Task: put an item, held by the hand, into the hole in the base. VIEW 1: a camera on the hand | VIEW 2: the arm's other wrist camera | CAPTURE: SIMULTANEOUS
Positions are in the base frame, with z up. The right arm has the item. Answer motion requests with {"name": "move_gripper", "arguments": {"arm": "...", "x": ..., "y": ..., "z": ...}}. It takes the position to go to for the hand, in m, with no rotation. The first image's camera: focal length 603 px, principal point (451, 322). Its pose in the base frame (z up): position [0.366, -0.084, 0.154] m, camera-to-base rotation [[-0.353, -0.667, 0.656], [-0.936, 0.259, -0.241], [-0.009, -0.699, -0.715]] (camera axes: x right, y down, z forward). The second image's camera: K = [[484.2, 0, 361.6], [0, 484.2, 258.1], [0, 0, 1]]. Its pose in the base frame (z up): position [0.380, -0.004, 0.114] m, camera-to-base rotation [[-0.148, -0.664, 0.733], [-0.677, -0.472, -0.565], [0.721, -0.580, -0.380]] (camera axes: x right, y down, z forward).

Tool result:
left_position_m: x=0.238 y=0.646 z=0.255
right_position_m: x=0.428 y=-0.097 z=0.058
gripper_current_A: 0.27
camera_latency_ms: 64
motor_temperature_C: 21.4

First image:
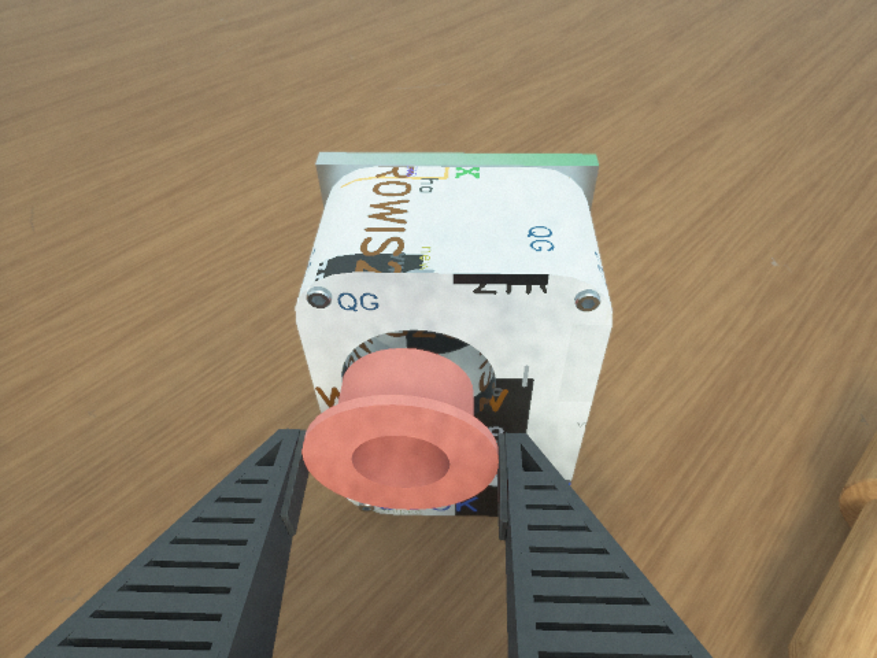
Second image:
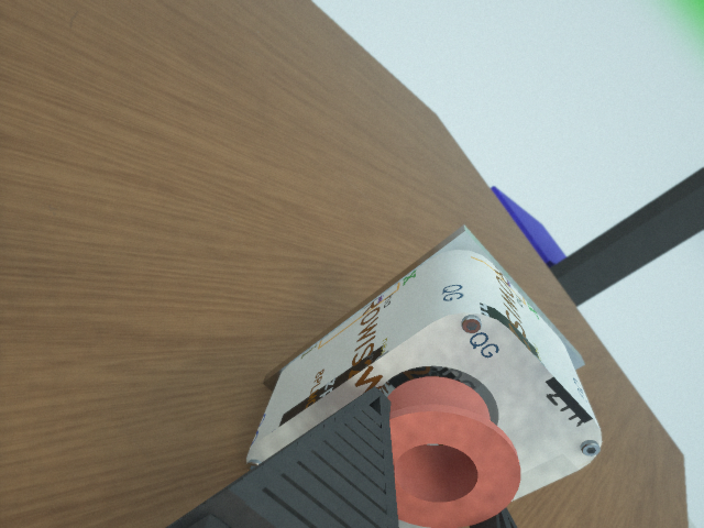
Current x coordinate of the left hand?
0.238
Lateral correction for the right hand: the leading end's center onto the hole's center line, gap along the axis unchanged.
{"name": "move_gripper", "arguments": {"arm": "right", "x": 0.427, "y": -0.099, "z": 0.056}}
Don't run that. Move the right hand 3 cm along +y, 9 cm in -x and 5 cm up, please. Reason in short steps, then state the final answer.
Now at x=0.428 y=-0.097 z=0.058
Move by x=-0.090 y=0.030 z=0.050
x: 0.428 - 0.090 = 0.338
y: -0.097 + 0.030 = -0.067
z: 0.058 + 0.050 = 0.108
=> {"name": "move_gripper", "arguments": {"arm": "right", "x": 0.338, "y": -0.067, "z": 0.108}}
